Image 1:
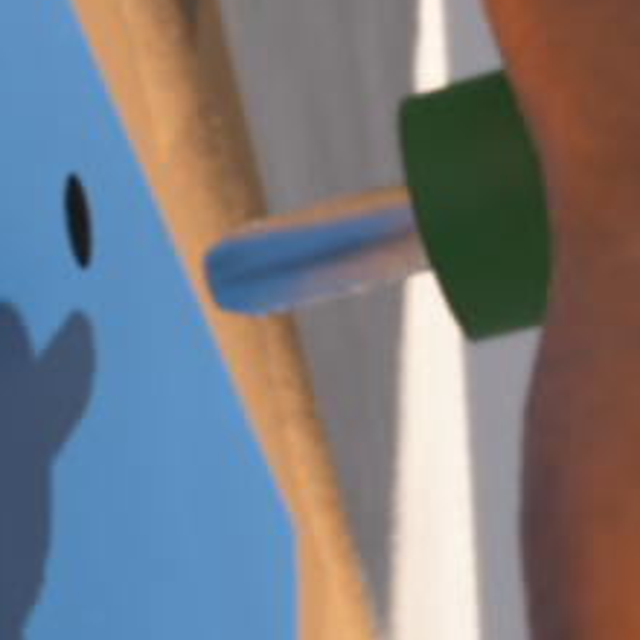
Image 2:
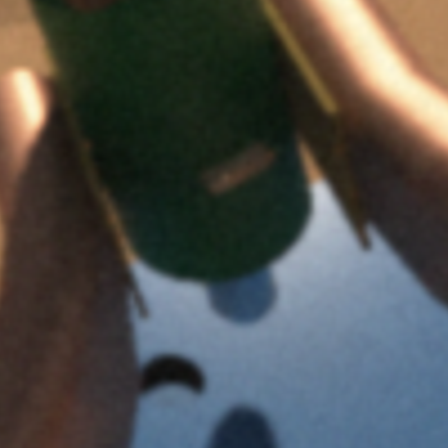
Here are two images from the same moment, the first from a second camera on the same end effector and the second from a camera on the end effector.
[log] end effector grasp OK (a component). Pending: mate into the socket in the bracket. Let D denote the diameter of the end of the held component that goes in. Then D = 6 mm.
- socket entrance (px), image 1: [78, 221]
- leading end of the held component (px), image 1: [214, 281]
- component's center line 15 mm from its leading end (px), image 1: [441, 219]
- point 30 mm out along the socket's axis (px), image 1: [575, 156]
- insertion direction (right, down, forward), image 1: [-0.94, 0.12, 0.33]
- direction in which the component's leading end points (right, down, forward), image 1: [-0.87, 0.26, 0.42]
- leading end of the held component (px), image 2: [246, 307]
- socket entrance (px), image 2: [171, 380]
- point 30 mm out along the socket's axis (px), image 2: [157, 173]
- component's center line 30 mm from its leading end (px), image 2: [176, 95]
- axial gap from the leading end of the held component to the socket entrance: 6.9 mm
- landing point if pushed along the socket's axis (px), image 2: [247, 350]
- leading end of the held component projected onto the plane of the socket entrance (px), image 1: [111, 293]
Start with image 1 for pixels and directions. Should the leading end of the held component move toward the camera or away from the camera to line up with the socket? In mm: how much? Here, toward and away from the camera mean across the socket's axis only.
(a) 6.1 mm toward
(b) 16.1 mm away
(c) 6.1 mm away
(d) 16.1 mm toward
a
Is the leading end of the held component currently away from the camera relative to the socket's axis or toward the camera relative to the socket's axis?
away
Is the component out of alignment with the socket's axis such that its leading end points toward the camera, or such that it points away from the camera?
away
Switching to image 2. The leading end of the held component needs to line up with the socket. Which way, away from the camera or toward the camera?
toward
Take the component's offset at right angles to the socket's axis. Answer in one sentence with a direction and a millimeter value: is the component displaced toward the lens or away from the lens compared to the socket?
It is displaced 3.6 mm away from the lens.
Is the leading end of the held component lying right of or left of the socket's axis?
right
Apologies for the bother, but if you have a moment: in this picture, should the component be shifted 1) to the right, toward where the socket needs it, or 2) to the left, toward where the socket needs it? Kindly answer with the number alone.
2
